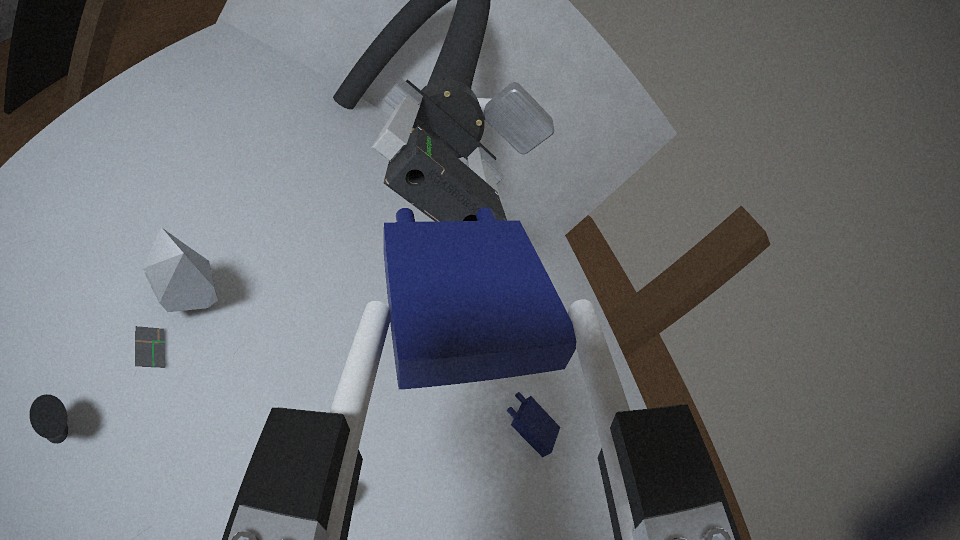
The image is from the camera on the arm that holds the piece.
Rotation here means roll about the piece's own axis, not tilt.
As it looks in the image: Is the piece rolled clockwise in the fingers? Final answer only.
Yes
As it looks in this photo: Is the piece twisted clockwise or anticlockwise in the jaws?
Clockwise
